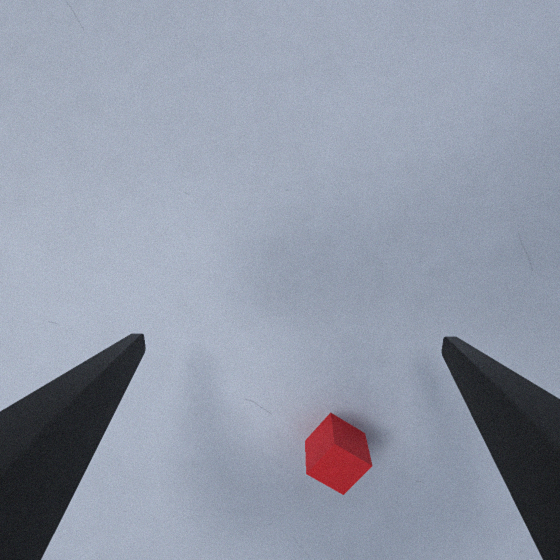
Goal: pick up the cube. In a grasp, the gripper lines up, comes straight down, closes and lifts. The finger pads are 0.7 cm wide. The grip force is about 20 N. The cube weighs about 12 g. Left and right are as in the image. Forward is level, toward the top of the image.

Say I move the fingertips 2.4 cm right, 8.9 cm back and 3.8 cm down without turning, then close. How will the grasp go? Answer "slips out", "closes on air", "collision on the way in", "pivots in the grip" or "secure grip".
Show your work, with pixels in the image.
Open fingertips: (235, 459) and (442, 463)
Their height above the table: 1.9 cm
Way in: clear.
The fingers overlap it by 0.5 cm from their tips.
Width at the pads: 3.2 cm
Once gripped, the pads press on it head-on.
Weight: about 12 g
Center of mass: (336, 452), 0.1 cm horizontally from the middle of where it's gripped
The pads can hold that.
Answer: secure grip
